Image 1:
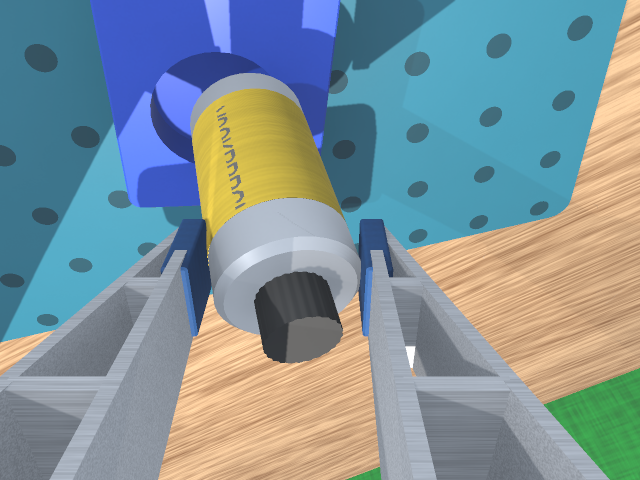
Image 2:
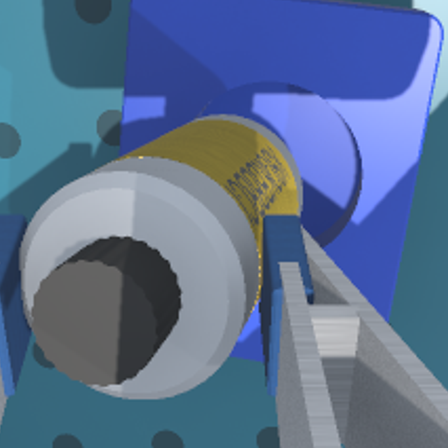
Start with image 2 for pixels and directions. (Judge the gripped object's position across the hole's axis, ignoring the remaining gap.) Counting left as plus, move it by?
-8.5 mm

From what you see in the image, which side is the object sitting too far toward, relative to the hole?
The left

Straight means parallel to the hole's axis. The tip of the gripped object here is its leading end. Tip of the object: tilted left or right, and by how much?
Right by 4°

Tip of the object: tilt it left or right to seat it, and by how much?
Left by 4°

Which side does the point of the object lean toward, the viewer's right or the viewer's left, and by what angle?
The viewer's right, 4°

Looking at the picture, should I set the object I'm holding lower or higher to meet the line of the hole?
higher

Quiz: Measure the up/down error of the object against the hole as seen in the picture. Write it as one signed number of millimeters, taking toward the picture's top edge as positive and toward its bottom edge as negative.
-2.2 mm

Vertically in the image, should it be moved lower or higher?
Higher

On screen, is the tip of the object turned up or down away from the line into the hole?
down

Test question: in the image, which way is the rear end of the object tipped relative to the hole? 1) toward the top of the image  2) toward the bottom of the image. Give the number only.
1
